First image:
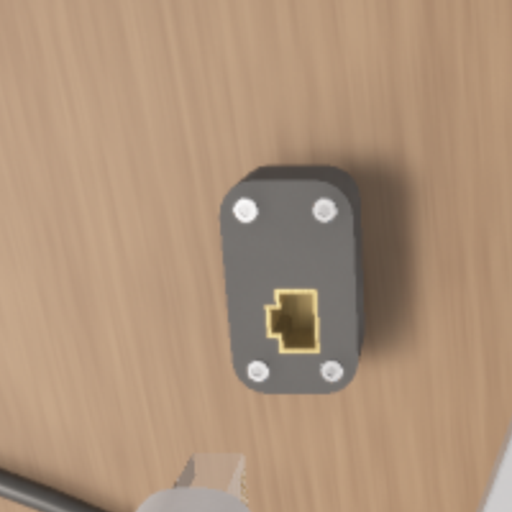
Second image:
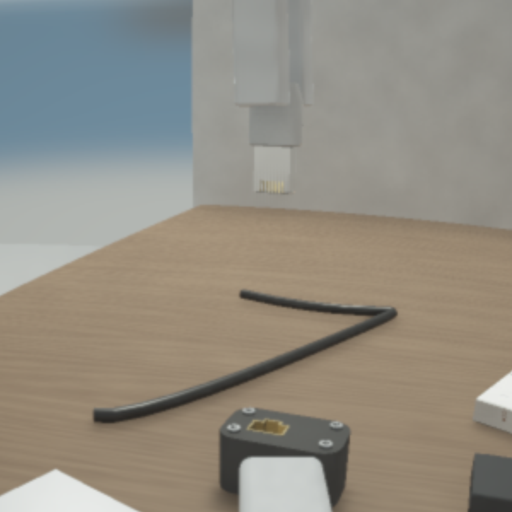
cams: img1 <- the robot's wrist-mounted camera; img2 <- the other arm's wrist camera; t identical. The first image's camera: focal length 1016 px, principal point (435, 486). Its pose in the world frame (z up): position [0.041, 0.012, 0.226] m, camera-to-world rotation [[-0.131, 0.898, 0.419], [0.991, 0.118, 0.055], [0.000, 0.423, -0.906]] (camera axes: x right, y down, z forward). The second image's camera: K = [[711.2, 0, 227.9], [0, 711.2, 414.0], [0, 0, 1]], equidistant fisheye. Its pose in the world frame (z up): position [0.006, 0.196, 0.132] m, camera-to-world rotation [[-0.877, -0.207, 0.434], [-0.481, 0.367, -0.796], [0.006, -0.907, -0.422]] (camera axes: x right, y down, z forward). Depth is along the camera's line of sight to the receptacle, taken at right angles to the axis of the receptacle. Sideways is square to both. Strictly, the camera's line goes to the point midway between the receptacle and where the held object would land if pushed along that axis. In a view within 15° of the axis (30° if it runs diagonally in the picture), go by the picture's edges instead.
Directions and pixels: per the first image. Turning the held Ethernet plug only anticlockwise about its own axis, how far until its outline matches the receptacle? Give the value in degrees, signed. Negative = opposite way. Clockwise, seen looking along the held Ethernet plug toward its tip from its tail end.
0
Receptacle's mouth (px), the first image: (297, 321)
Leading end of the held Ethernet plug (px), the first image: (222, 491)
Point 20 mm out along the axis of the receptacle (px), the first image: (284, 351)
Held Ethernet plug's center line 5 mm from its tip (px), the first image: (215, 508)
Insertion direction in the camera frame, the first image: [0.00, -0.42, 0.91]
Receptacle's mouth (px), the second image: (268, 427)
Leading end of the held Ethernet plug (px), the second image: (274, 192)
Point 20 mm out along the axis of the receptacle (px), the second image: (269, 374)
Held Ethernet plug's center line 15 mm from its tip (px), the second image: (275, 145)
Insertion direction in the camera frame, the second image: [-0.01, 0.91, 0.42]
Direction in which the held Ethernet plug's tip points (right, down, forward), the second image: [-0.01, 0.91, 0.42]
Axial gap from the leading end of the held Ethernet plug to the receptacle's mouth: 82.0 mm
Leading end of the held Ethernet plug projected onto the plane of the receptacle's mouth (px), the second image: (268, 427)
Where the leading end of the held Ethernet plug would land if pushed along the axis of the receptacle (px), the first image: (298, 321)
